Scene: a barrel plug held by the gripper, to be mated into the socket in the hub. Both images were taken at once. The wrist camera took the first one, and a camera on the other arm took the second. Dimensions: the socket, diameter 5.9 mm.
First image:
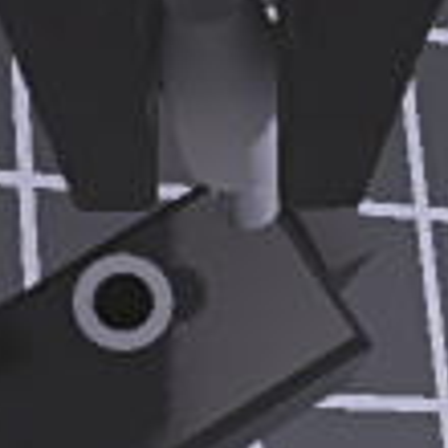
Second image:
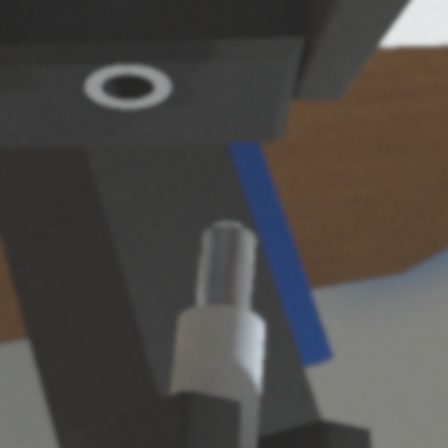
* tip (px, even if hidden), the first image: (249, 204)
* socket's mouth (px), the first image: (123, 302)
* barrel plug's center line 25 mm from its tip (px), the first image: (215, 43)
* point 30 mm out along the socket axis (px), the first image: (130, 180)
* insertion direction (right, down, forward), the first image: [-0.04, 0.15, 0.99]
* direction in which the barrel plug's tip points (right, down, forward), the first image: [0.15, 0.24, 0.96]
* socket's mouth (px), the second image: (128, 87)
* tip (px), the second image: (229, 232)
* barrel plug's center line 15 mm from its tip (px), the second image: (217, 360)
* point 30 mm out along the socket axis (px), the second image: (126, 354)
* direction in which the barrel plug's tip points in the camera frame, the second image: [0.12, -0.89, 0.43]
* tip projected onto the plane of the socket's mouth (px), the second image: (226, 96)
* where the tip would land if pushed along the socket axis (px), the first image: (233, 267)
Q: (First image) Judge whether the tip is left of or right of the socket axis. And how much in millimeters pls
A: right, 9.8 mm
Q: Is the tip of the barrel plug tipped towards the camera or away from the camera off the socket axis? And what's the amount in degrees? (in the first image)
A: towards, 4°
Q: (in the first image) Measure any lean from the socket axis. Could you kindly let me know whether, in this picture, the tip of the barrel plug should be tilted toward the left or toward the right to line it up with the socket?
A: The tip should be tilted toward the left.
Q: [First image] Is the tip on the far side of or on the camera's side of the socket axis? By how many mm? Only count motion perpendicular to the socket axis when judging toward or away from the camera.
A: far side, 5.2 mm
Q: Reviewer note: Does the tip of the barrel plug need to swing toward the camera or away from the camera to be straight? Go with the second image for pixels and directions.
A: The tip needs to swing 10° toward the camera.
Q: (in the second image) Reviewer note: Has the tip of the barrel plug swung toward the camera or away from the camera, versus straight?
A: The tip has swung 10° away from the camera.
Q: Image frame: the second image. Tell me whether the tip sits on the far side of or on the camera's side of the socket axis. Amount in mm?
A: far side, 2.6 mm
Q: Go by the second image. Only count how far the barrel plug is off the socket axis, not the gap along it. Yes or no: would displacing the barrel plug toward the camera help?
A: Yes
